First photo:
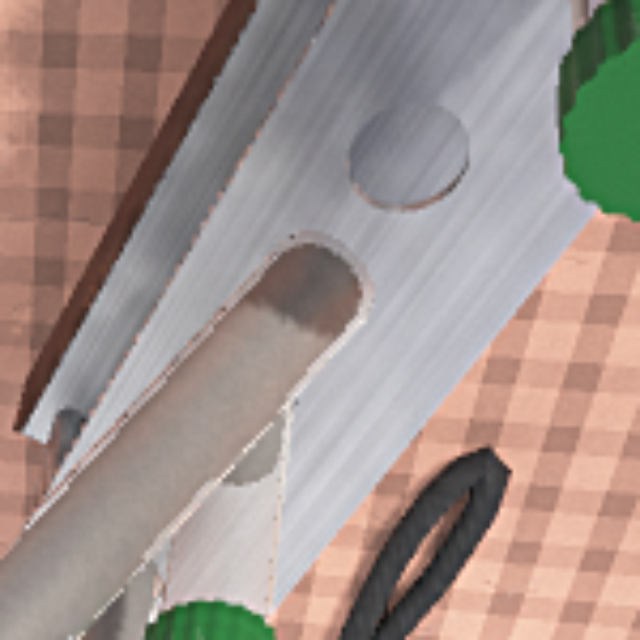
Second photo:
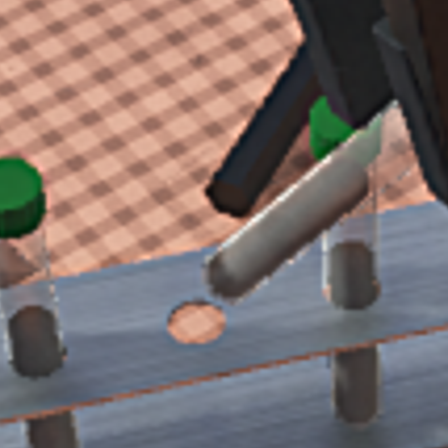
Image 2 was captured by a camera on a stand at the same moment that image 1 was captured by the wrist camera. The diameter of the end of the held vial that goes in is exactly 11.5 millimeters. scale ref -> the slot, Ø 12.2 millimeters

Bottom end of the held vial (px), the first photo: (329, 274)
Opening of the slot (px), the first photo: (407, 158)
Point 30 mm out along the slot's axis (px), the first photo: (400, 324)
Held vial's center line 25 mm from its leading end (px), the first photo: (174, 444)
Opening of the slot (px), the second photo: (196, 321)
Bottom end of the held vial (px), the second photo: (223, 280)
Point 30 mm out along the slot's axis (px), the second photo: (185, 224)
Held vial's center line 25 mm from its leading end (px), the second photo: (281, 233)
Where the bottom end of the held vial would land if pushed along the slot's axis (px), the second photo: (228, 332)
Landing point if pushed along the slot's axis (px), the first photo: (336, 188)
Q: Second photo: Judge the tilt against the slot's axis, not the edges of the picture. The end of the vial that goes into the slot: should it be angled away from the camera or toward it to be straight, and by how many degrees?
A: Toward the camera, 20.1°
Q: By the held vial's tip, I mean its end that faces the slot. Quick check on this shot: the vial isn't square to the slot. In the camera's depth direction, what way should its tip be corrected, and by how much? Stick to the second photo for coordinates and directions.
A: Toward the camera, 20.1°
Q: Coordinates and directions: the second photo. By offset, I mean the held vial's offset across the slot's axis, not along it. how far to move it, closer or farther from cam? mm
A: farther, 3.8 mm
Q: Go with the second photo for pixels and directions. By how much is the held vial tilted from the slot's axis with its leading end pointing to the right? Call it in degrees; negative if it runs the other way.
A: -29.1
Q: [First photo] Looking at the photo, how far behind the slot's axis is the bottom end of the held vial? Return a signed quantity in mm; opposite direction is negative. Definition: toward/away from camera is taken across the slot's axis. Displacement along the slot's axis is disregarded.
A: 2.9
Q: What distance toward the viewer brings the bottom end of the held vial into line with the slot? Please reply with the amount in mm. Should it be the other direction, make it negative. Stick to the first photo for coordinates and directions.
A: 2.9
